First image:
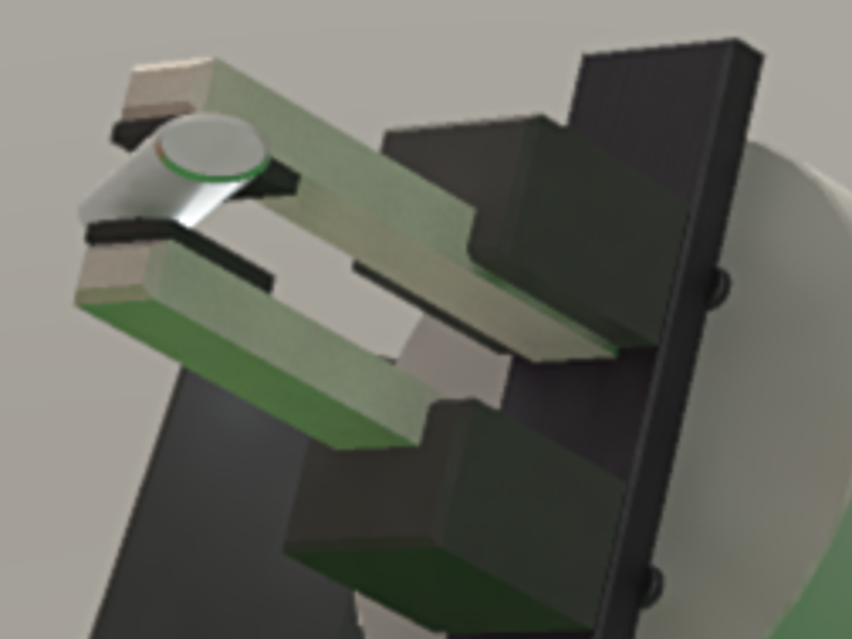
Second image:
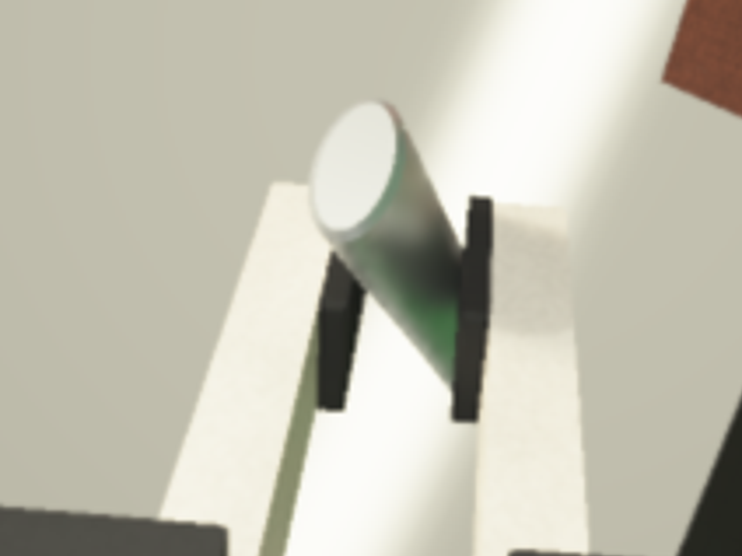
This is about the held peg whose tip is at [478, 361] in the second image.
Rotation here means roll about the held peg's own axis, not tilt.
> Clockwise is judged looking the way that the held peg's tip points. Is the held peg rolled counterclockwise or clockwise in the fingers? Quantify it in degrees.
Clockwise, 10°
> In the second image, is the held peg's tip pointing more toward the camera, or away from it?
Away
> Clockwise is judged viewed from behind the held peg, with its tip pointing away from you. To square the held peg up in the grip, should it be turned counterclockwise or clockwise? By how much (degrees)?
Counterclockwise, 10°
